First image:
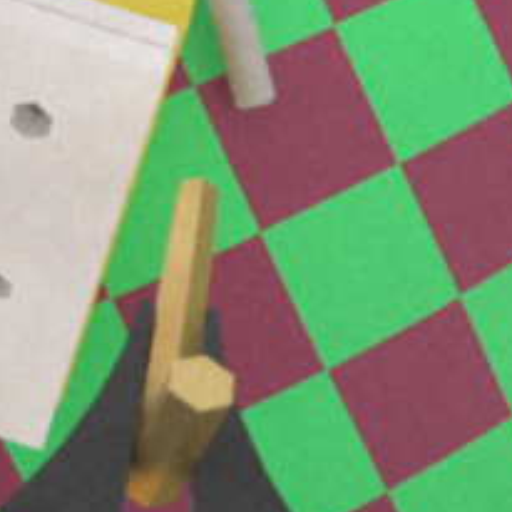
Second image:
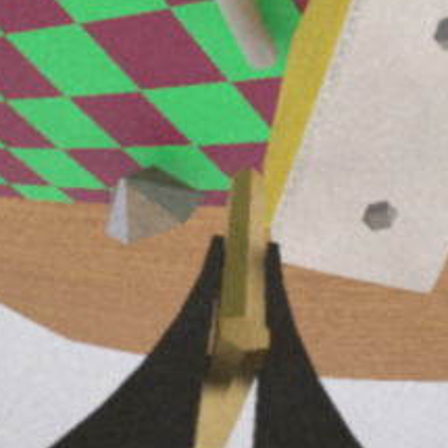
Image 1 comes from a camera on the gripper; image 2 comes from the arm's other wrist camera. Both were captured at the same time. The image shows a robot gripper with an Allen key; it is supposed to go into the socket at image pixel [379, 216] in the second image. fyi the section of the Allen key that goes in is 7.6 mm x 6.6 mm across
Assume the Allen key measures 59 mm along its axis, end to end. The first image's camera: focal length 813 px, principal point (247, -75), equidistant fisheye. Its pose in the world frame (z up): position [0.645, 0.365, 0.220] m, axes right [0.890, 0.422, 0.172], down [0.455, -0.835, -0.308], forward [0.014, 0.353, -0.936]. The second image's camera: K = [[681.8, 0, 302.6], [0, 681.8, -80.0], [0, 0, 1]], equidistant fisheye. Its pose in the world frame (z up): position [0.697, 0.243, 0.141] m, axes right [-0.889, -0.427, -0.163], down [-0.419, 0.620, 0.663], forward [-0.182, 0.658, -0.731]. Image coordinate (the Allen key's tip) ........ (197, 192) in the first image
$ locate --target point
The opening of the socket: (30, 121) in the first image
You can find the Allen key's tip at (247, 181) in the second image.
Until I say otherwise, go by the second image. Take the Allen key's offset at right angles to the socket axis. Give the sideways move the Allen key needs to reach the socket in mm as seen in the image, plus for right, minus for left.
+27 mm
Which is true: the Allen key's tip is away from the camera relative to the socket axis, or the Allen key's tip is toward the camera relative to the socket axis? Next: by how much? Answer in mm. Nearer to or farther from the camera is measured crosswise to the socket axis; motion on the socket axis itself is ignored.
15 mm toward
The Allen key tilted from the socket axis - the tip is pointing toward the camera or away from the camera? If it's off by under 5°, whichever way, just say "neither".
neither
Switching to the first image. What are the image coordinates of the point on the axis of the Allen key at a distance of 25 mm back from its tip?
(182, 296)
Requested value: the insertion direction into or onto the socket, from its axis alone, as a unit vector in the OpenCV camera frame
[0.04, -0.34, 0.94]
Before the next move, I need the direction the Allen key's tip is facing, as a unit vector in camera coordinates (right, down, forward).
[0.04, -0.34, 0.94]
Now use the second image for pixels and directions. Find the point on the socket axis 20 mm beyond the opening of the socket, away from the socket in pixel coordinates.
(395, 263)
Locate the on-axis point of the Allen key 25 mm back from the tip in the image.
(243, 242)
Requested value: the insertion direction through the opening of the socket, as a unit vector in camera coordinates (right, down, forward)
[-0.05, -0.08, 1.00]
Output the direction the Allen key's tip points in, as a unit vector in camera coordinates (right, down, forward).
[-0.05, -0.08, 1.00]
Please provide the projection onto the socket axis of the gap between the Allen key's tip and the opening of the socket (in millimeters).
3
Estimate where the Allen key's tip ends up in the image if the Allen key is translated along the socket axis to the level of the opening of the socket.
(247, 175)
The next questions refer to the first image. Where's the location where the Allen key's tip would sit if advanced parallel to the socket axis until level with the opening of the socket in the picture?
(199, 181)
